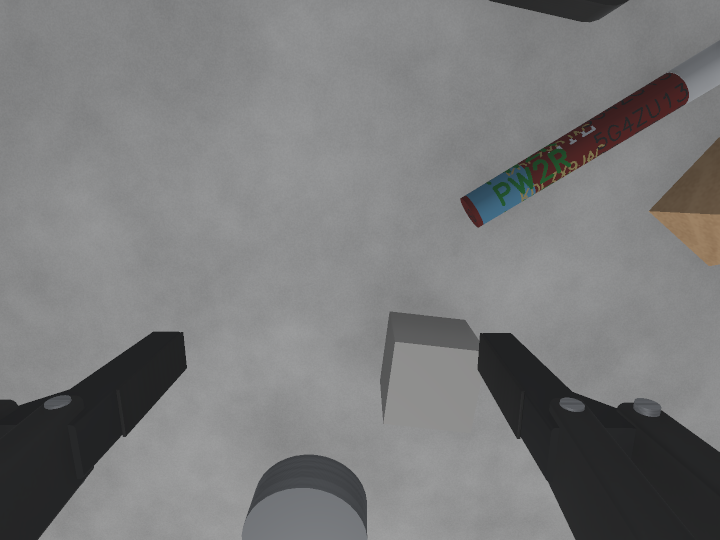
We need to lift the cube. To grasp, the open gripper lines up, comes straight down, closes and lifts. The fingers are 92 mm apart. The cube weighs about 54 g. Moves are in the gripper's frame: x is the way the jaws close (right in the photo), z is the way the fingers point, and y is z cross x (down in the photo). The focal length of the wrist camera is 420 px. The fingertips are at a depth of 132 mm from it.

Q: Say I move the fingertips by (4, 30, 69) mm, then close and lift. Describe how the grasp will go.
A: A finger hits the cube on the way in.

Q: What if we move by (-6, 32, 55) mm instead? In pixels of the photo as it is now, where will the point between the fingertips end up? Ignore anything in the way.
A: (328, 365)

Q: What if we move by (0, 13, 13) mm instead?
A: (334, 369)

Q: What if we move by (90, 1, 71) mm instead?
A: (532, 292)
